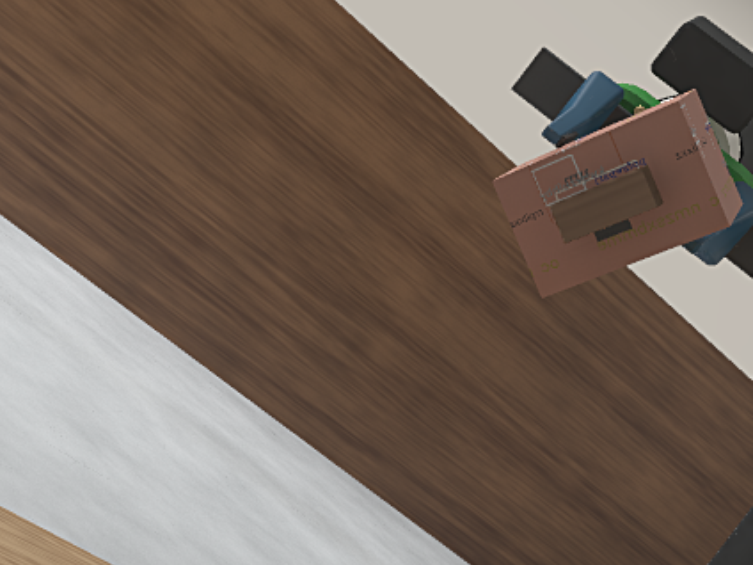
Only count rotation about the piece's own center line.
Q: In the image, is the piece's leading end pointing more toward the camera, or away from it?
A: Toward

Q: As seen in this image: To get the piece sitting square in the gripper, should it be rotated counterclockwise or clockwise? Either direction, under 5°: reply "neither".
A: Counterclockwise
